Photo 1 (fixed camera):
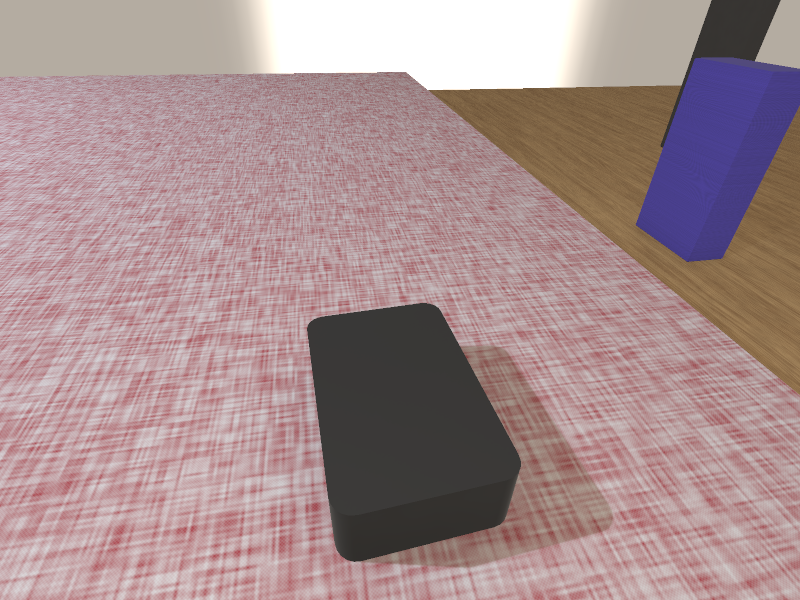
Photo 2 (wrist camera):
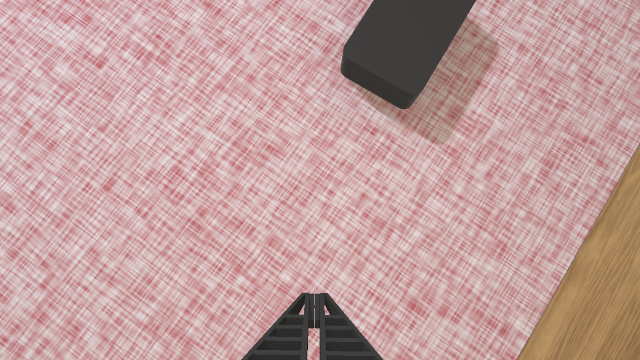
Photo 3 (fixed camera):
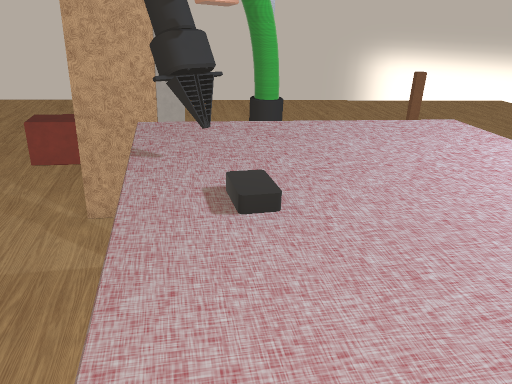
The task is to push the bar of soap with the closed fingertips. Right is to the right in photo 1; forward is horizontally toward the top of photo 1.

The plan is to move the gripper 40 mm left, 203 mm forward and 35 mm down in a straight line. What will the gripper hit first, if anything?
Nothing
